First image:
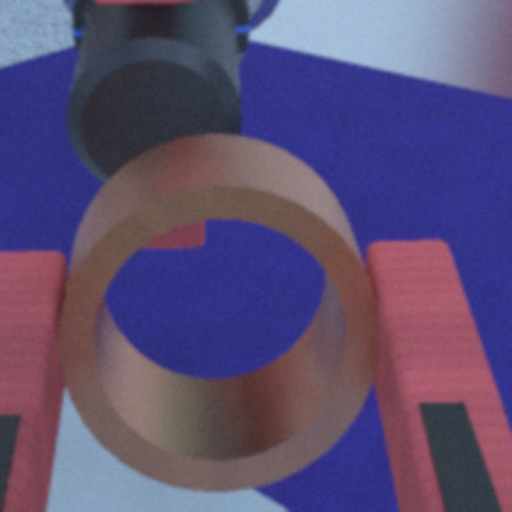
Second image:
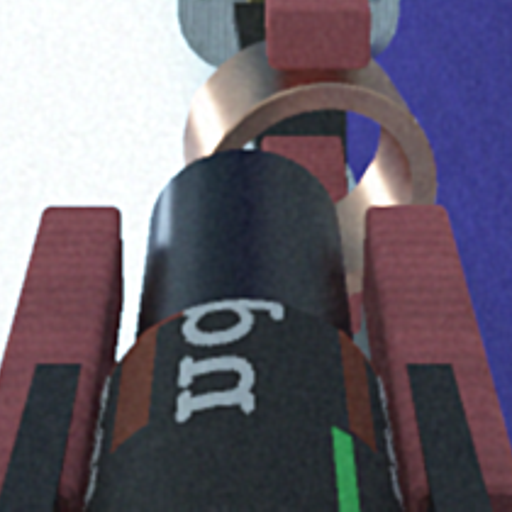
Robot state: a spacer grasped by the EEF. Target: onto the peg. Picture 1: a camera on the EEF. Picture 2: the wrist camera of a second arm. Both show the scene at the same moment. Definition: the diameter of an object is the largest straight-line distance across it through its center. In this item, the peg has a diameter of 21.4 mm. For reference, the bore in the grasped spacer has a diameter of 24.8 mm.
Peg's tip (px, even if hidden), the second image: (243, 223)
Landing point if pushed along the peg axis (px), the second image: (326, 274)
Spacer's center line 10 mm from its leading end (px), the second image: (302, 158)
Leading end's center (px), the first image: (214, 271)
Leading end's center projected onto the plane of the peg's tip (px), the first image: (212, 195)

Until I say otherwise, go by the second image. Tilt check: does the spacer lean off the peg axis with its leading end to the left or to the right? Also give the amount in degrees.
Right, 10°

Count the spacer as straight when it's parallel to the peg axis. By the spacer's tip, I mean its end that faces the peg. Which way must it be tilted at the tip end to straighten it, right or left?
left
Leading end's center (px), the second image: (318, 197)
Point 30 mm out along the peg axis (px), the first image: (143, 275)
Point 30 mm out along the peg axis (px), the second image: (243, 95)
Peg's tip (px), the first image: (153, 126)
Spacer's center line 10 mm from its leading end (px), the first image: (218, 314)

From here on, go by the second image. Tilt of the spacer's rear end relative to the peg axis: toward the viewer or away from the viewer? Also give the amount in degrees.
Away, 1°
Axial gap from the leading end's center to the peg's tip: 16 mm

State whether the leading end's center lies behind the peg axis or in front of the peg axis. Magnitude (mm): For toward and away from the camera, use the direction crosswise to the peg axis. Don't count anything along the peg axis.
Behind, 7 mm
